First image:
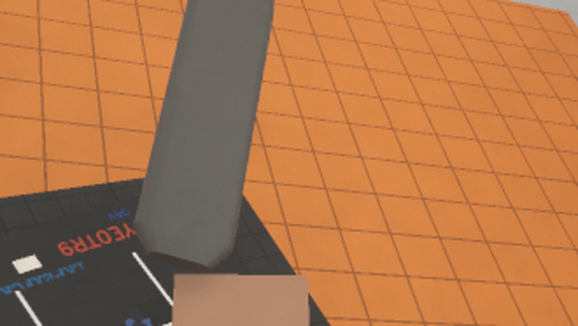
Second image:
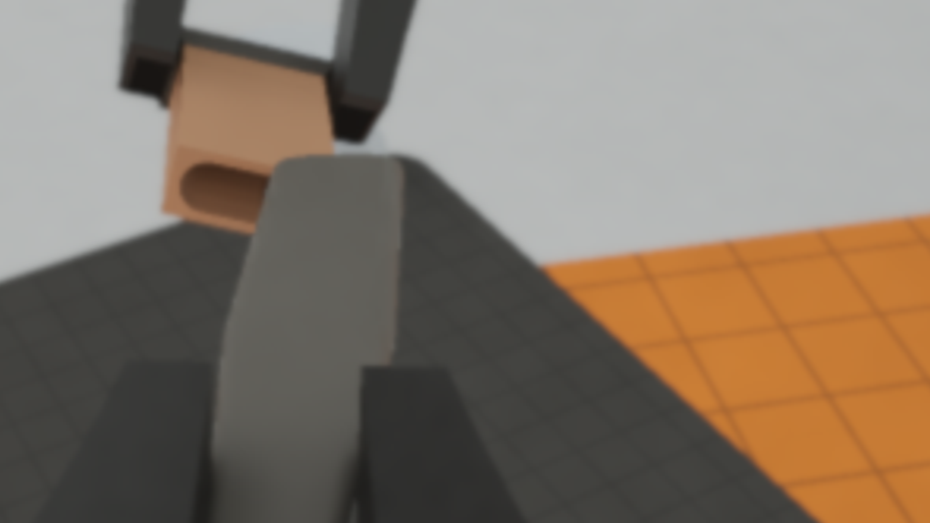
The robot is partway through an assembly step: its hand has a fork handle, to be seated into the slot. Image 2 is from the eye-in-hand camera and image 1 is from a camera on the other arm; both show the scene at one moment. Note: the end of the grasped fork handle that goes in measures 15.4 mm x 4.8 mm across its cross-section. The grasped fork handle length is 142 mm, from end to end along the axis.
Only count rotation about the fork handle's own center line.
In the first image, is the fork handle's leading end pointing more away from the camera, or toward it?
toward

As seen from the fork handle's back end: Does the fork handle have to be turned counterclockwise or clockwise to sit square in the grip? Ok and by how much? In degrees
4 degrees clockwise
